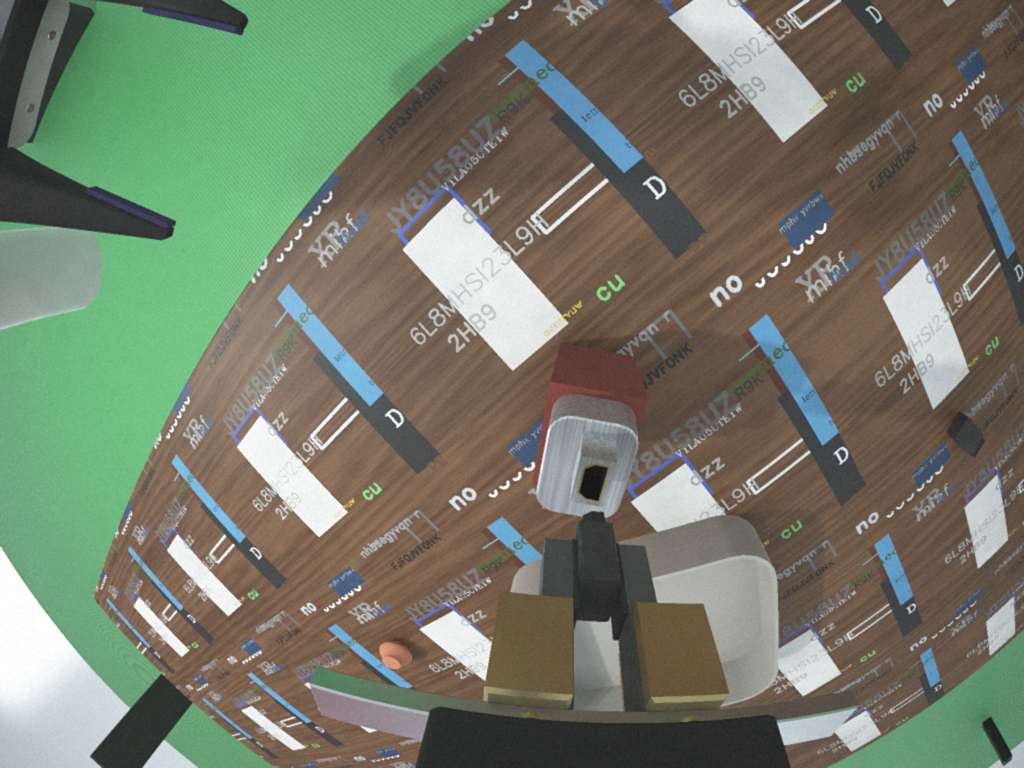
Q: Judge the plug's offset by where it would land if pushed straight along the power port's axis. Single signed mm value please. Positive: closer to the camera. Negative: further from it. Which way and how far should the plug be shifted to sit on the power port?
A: 13

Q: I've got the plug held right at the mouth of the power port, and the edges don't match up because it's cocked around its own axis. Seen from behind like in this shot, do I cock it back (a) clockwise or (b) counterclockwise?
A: a

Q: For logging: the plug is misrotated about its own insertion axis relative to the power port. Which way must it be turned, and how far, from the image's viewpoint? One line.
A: clockwise 3 degrees

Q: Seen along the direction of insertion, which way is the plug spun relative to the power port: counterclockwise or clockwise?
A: It's spun counterclockwise.

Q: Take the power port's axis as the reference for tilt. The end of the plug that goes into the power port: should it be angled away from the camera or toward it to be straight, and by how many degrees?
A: Toward the camera, 5°

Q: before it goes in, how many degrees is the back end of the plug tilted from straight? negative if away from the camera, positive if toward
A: +5°

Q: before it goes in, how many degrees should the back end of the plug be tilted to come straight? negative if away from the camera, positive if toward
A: -5°

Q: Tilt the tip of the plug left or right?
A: Right

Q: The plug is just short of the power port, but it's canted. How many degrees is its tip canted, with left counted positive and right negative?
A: +5°

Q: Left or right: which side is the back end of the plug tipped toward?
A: Right
